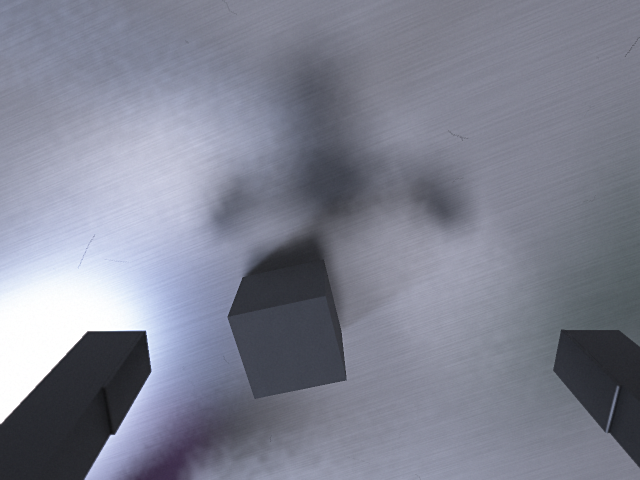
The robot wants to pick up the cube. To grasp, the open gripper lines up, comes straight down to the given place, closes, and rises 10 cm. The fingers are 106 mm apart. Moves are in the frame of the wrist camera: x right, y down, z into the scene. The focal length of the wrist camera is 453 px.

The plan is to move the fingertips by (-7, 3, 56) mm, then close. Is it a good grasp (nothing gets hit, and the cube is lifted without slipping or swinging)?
Yes

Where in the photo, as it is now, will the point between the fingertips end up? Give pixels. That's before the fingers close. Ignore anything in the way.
(323, 323)
